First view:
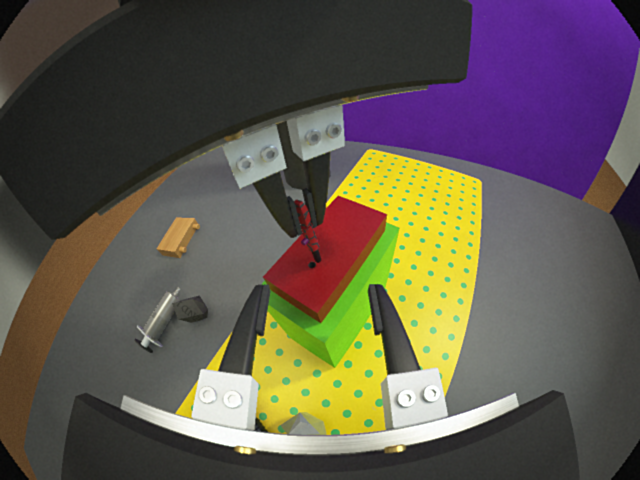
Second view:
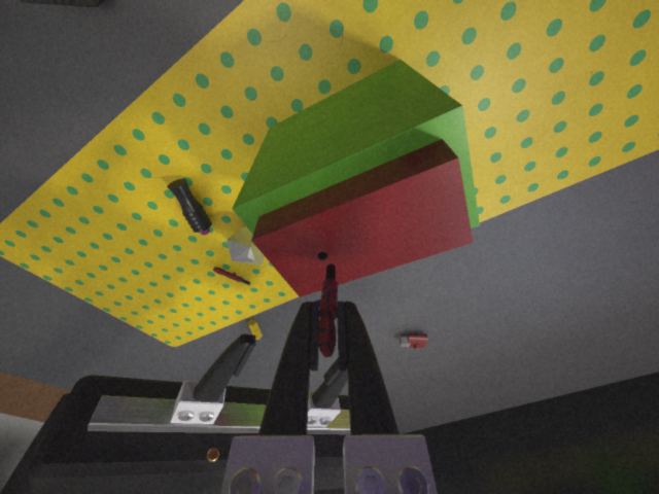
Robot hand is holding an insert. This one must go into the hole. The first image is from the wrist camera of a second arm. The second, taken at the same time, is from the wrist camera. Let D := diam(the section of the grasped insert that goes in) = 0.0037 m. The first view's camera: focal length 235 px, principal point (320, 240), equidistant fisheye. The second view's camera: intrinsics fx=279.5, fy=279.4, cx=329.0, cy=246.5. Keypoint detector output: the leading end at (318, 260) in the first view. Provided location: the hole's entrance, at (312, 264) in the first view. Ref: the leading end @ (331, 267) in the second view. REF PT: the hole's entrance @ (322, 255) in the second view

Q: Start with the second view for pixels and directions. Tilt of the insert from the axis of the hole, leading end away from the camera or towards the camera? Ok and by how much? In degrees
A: 7 degrees away
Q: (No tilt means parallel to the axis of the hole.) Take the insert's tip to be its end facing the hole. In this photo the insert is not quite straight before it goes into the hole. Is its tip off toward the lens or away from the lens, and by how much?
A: Away from the lens, 7°
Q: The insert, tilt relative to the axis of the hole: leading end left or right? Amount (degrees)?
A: 3 degrees right
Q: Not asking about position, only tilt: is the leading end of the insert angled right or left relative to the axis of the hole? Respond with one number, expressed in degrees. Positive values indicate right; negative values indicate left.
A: 3
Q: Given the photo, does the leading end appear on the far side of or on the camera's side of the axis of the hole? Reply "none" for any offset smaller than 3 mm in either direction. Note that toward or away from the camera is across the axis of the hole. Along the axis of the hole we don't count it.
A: none
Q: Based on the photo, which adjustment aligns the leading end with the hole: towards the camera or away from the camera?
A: towards
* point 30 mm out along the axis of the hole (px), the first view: (302, 228)
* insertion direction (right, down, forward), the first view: [0.11, 0.63, 0.77]
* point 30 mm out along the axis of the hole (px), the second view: (321, 320)
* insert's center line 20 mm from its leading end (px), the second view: (328, 304)
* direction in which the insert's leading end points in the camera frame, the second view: [0.04, -0.55, 0.83]
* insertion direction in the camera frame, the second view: [-0.01, -0.66, 0.76]
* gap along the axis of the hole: 0.0043 m
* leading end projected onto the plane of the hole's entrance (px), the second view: (331, 259)
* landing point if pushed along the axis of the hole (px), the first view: (319, 264)
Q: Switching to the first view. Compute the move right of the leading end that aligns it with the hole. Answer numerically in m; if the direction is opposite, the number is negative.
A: -0.0038
